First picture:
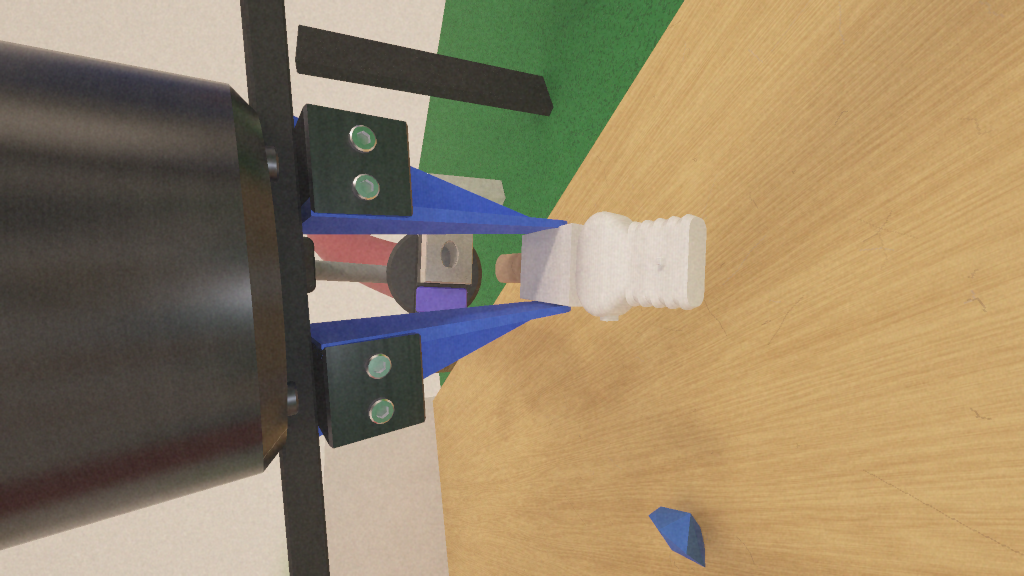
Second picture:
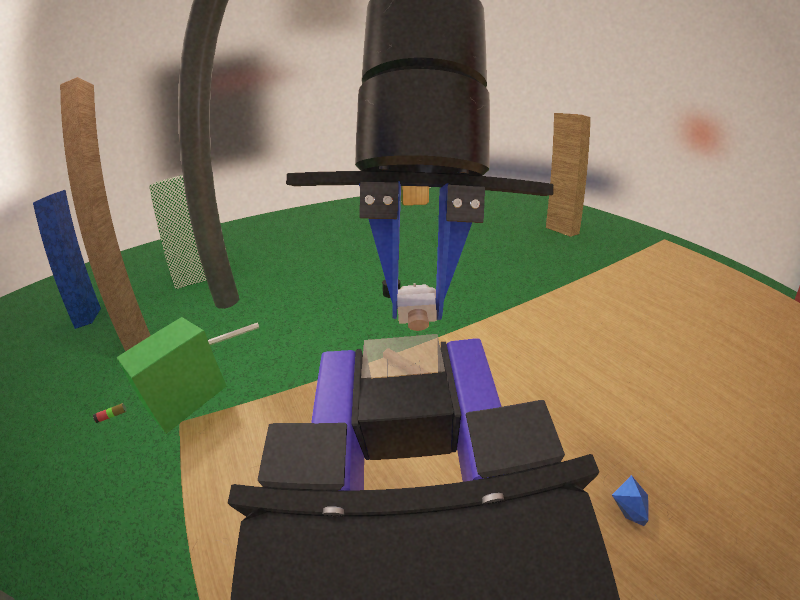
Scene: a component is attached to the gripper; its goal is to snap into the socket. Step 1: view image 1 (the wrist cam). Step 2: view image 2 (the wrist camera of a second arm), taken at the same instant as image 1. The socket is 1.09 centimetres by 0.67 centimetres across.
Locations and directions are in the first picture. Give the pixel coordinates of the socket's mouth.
x=449, y=254

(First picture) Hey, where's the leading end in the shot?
x=501, y=268

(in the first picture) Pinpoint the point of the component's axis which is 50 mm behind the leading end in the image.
x=619, y=264

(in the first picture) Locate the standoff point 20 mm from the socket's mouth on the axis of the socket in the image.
x=459, y=249

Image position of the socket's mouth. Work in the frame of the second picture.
x=402, y=358

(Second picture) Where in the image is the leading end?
x=418, y=325

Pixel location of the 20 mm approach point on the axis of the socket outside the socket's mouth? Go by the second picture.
x=400, y=325

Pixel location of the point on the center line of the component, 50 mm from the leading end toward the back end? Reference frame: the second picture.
x=415, y=297

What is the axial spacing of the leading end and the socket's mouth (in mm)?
35.0 mm

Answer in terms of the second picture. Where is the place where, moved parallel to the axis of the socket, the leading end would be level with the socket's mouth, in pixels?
x=426, y=380

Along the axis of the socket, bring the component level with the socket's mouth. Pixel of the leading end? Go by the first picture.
x=476, y=274

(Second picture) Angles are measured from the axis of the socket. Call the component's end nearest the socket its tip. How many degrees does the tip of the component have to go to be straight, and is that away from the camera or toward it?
16.4°, away from the camera

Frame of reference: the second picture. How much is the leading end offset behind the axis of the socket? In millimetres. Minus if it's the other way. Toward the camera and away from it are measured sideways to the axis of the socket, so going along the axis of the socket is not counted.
+12.0

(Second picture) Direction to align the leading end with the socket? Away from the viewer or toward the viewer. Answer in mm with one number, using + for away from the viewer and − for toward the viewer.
-12.0

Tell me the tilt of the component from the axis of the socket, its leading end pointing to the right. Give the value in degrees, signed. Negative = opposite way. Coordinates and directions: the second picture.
-1.4

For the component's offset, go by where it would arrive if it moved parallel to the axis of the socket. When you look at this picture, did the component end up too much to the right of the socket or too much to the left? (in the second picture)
right

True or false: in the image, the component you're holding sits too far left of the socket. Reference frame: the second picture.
False

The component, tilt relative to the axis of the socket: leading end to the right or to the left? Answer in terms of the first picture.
left

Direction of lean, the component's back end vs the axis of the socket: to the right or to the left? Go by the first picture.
right

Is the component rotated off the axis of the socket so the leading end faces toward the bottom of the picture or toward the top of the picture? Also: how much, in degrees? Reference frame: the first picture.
up, 2.3°

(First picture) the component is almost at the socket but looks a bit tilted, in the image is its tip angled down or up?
its tip is angled up.
